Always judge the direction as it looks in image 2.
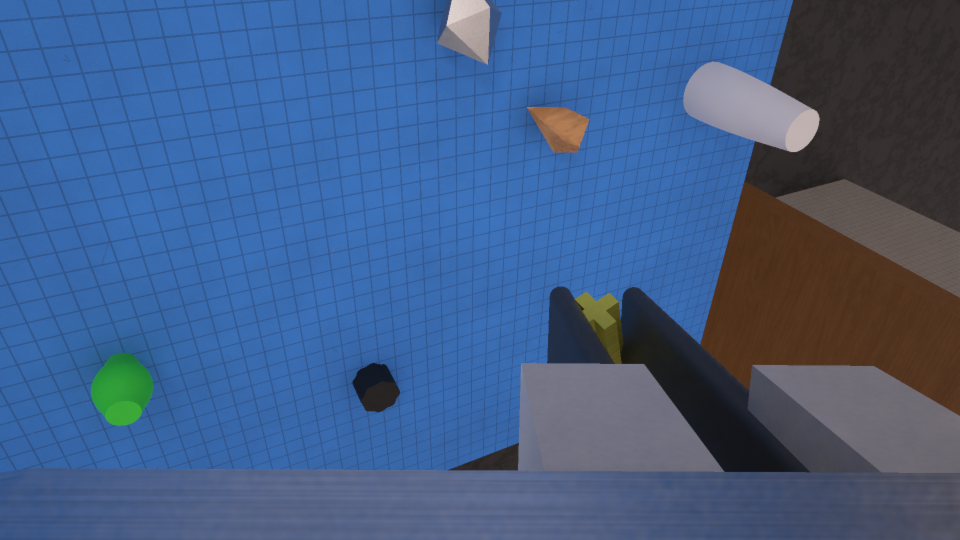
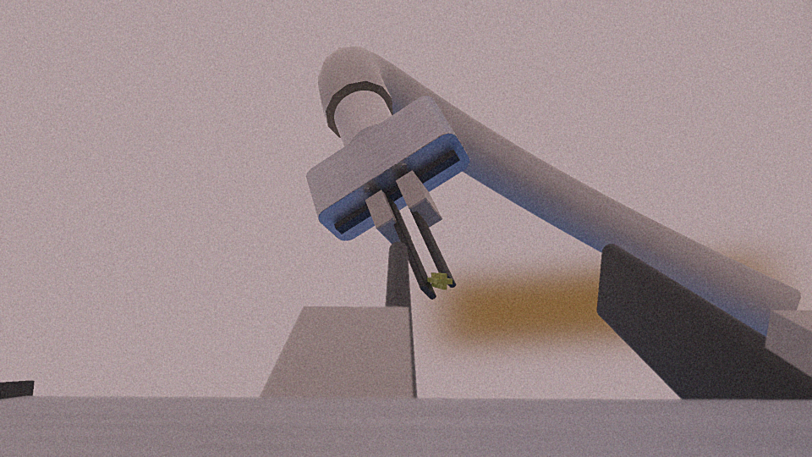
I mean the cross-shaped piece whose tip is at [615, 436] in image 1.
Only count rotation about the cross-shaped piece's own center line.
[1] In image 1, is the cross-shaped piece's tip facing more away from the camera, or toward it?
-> Away

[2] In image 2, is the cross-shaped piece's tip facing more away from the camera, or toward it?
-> Toward

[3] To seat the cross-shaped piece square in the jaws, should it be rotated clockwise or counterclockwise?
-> Counterclockwise

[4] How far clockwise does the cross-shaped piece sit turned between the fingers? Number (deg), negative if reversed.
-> 31
